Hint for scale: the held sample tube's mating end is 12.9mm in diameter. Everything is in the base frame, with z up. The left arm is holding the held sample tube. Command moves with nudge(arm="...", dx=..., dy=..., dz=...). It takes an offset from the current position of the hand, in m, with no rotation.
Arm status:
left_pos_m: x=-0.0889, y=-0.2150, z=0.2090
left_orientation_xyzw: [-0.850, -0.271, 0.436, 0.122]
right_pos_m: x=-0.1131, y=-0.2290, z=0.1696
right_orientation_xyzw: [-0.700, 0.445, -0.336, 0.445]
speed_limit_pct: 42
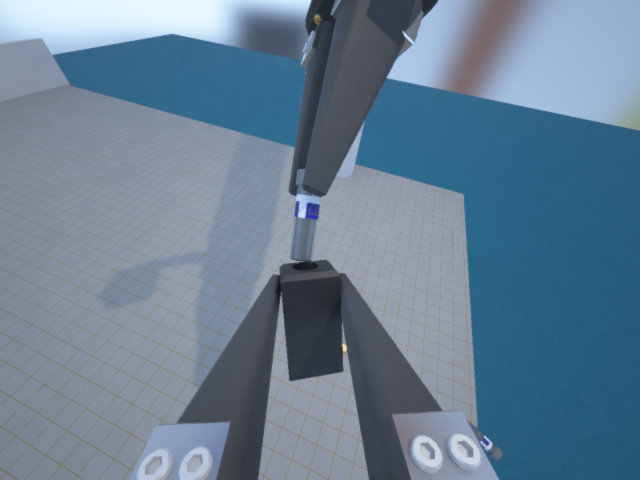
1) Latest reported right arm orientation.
[-0.700, 0.445, -0.336, 0.445]
